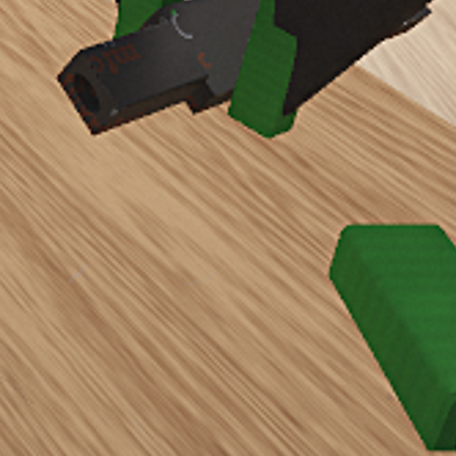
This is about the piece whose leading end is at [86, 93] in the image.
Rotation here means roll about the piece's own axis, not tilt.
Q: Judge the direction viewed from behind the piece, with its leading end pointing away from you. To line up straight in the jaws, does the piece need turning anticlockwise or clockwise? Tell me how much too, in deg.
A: 29 deg clockwise
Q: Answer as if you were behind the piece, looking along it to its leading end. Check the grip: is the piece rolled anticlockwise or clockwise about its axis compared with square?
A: anticlockwise
